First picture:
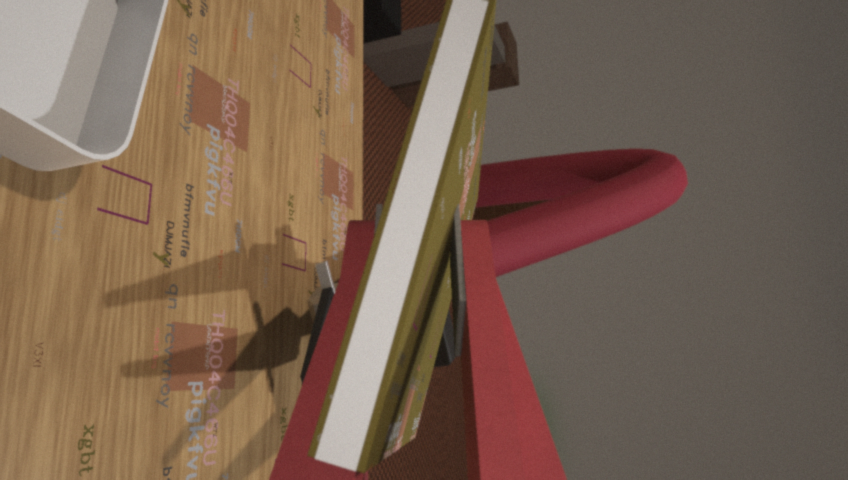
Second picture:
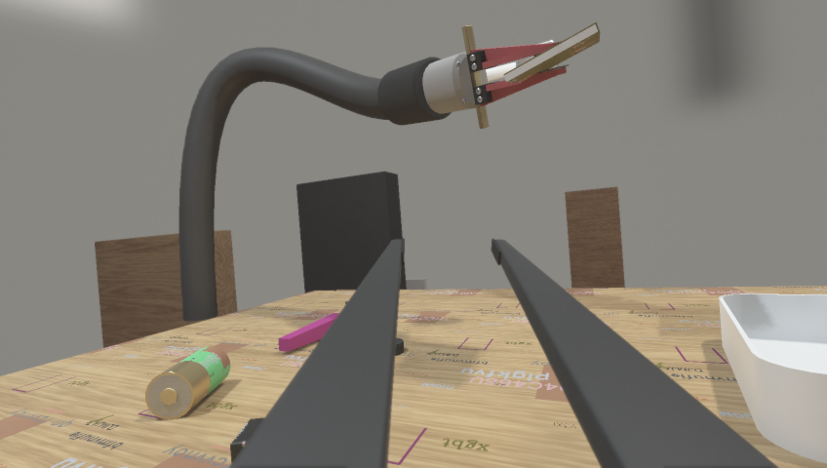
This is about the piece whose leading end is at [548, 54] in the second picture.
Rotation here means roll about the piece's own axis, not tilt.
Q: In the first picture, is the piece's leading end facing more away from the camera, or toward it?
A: Away

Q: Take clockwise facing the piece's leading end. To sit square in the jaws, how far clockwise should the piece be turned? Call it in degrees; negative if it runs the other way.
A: 15

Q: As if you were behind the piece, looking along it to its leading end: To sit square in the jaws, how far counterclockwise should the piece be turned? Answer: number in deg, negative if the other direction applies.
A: 15

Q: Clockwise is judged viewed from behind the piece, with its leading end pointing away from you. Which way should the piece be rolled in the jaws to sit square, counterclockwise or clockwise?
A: Counterclockwise

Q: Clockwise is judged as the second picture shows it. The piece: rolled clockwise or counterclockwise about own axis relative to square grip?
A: Counterclockwise
